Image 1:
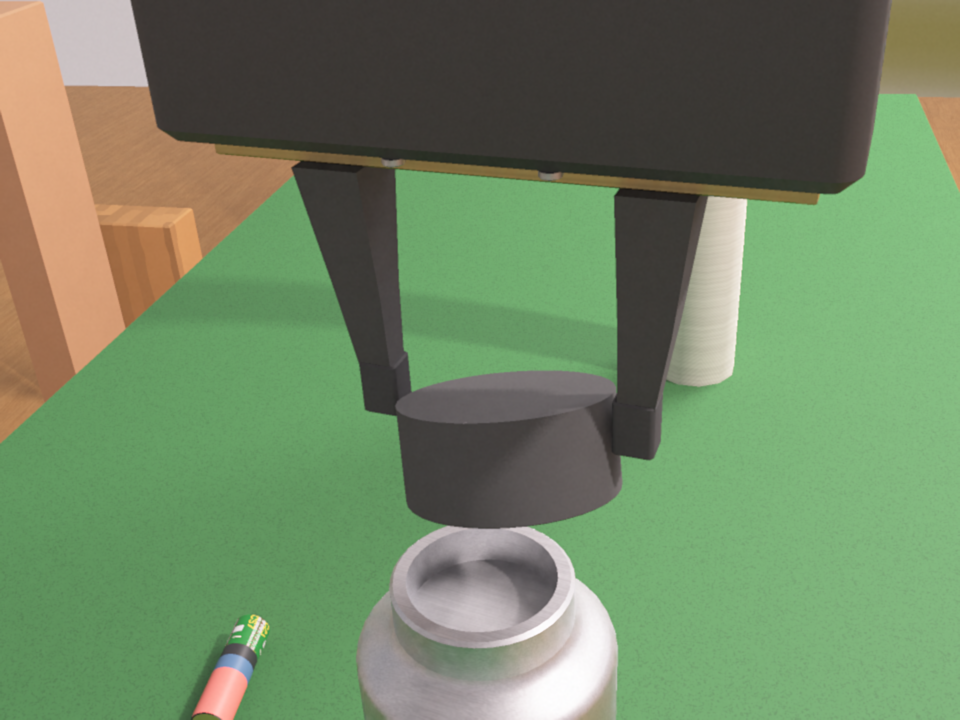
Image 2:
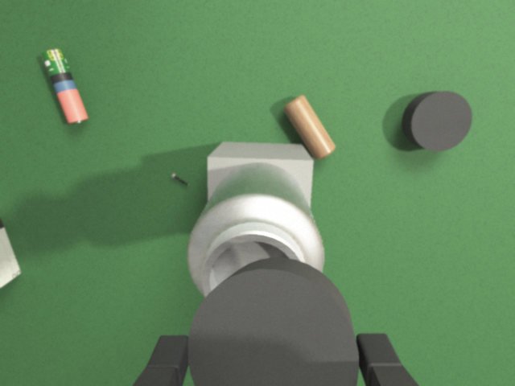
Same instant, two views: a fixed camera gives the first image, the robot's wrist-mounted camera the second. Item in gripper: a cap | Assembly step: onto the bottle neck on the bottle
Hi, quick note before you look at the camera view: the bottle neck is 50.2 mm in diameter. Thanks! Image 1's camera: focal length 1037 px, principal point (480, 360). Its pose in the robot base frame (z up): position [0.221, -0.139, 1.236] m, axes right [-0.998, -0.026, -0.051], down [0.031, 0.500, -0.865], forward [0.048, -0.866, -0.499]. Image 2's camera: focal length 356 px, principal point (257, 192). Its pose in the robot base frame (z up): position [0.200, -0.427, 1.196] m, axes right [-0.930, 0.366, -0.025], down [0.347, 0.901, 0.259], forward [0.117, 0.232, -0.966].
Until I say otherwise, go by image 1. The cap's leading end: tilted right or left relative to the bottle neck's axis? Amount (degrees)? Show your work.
Leading end at (513, 490)
20 mm back along its center line: (506, 412)
If it were straight, that would be at (510, 423)
The difference has a component of 3.1 px left
At about 4.13 px/mm, that's 3.1 / 4.13 = 0.8 mm
Its back end leans asin(0.8 / 20) = 2° that way, so its leading end points right
Answer: 2° right

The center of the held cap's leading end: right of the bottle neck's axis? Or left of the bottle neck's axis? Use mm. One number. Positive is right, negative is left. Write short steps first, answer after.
Leading end at (513, 490), bottle neck at (481, 576)
Gap along the axis ≈ 32.5 mm
Pushed straight on, it lands at (518, 589)
Its miss has a component of 35.6 px right
Scale that way ≈ 3.74 px/mm
Offset = 35.6 / 3.74 = 9.5 mm
Answer: 9.5

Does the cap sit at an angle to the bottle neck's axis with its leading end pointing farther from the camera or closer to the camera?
closer

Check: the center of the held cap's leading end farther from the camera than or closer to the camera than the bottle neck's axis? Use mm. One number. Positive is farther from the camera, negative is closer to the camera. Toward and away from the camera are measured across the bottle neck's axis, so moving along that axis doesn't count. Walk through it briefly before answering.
Image 1: leading end at (513, 490), bottle neck at (481, 576)
Image 2: leading end at (279, 328), bottle neck at (253, 282)
Let g be the gap along the axis, d the offset away from image 1's camera, and s the offset to the right in image 1
s ≈ 9.5 mm
In image 1 it looks 20.4 mm out along the axis: 0.75 g + 0.66 d - 0.01 s = 20.4
In image 2 it looks 16.3 mm out along the axis: 0.49 g - 0.77 d - 0.41 s = 16.3
Solving: g = 32.3 mm, d = -5.7 mm
Answer: -5.7

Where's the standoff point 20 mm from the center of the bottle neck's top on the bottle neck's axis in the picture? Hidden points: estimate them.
(477, 518)

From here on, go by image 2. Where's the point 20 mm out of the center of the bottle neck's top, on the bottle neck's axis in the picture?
(251, 306)

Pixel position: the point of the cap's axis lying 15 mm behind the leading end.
(273, 344)

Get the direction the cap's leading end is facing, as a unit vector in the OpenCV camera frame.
[0.19, 0.03, 0.98]

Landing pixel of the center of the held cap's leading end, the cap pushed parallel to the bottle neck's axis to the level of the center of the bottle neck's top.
(277, 284)
